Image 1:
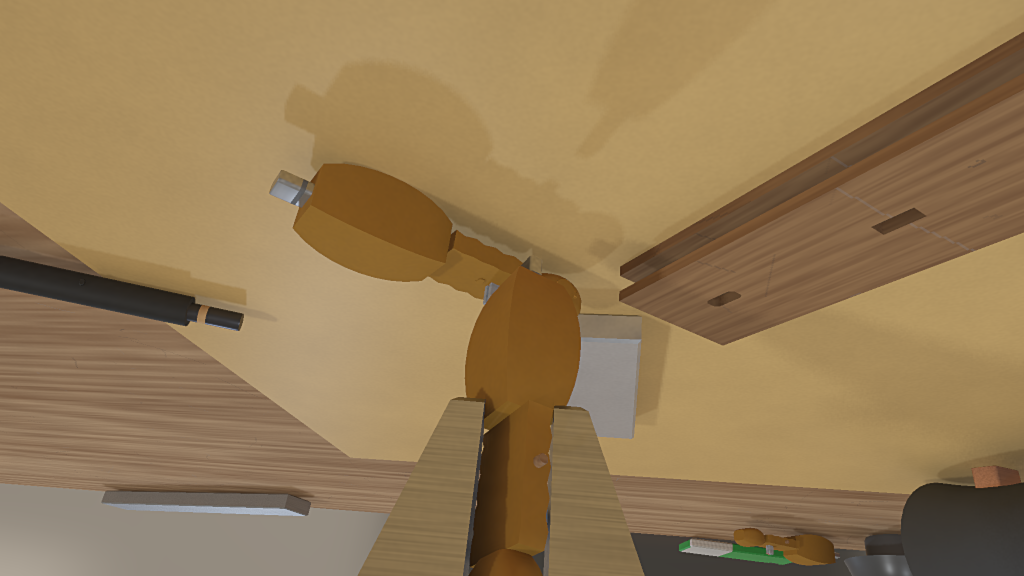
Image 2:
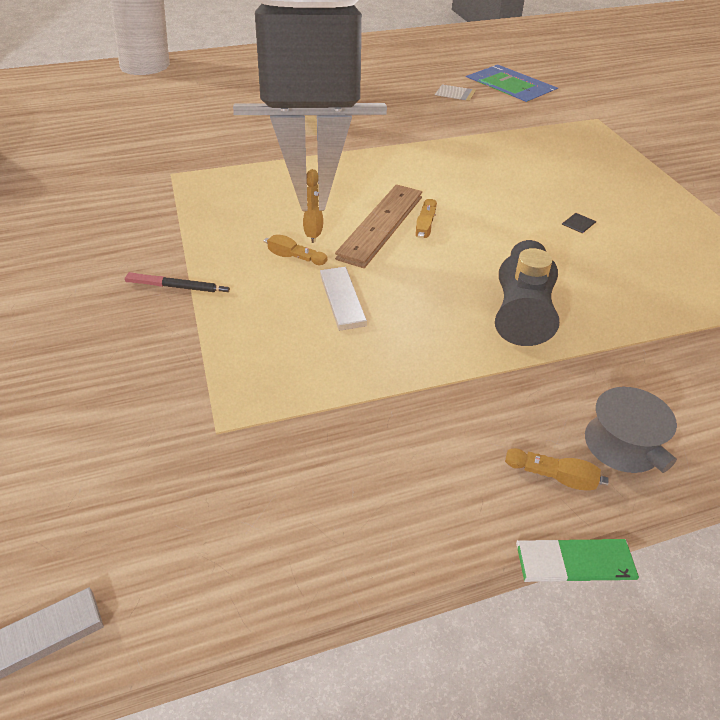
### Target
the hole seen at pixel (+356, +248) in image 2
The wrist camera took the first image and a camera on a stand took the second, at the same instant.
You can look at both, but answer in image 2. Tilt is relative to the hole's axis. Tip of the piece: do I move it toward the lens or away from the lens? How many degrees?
Away from the lens, 11.3°
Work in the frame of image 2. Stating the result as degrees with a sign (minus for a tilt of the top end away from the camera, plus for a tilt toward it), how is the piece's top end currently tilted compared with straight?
-11.3°
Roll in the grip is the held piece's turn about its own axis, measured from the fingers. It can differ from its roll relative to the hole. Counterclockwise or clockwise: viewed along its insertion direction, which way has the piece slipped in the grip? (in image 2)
It has slipped clockwise in the grip.
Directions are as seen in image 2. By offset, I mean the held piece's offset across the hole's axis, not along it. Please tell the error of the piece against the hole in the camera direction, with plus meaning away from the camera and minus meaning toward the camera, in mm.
+6 mm
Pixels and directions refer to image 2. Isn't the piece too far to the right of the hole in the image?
No
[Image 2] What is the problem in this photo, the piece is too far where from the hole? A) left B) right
A
